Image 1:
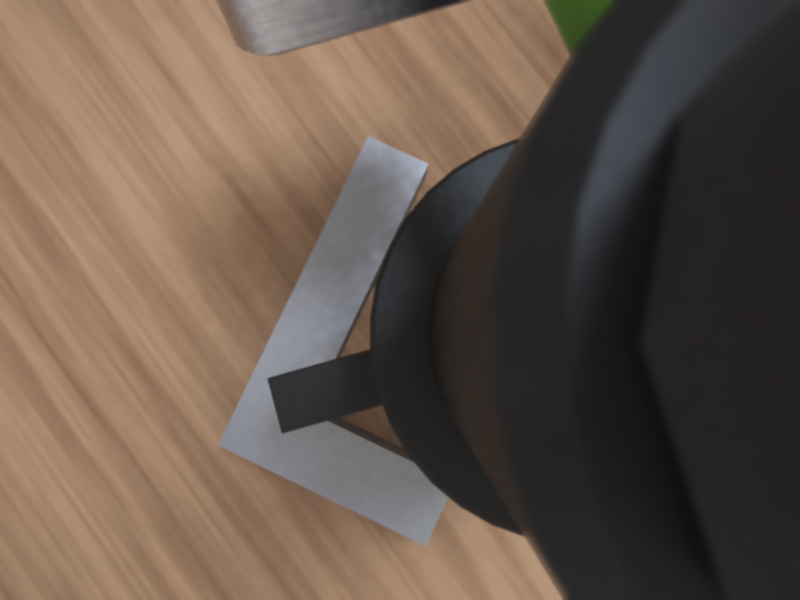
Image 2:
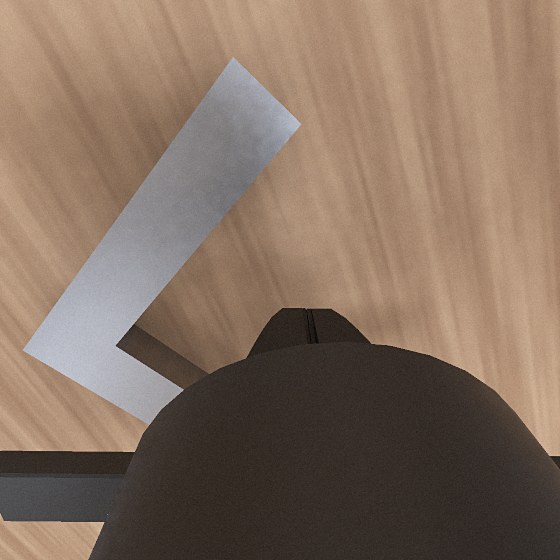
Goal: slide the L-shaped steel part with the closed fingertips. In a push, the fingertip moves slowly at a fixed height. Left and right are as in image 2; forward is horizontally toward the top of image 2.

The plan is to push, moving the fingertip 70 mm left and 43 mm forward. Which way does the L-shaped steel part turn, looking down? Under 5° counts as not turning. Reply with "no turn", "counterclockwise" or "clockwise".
counterclockwise
